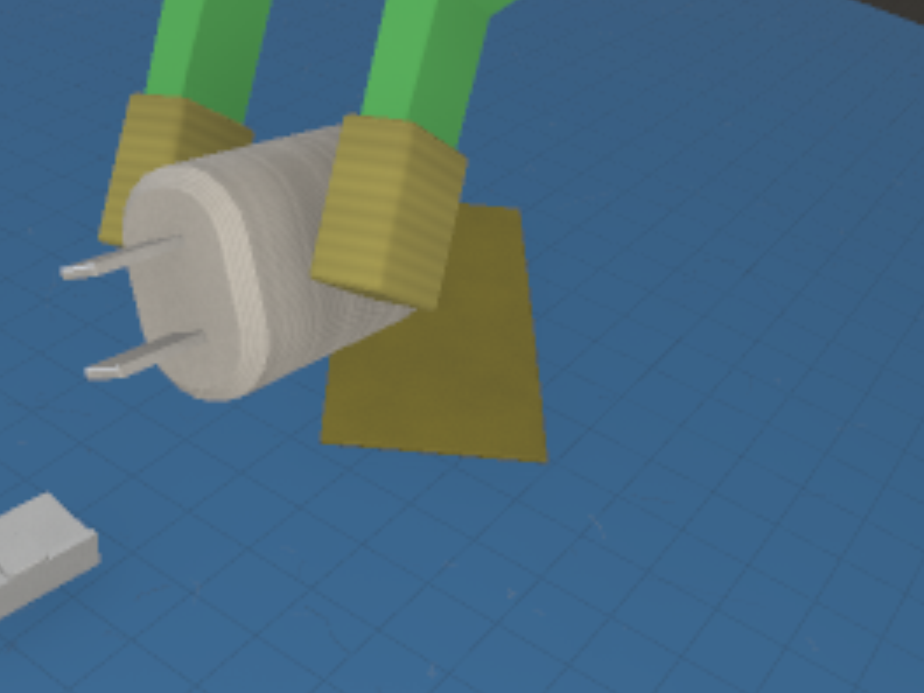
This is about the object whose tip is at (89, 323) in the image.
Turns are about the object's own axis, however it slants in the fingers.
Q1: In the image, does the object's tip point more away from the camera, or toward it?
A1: toward
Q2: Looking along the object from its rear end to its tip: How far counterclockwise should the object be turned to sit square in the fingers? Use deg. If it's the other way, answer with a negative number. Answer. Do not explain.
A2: 15
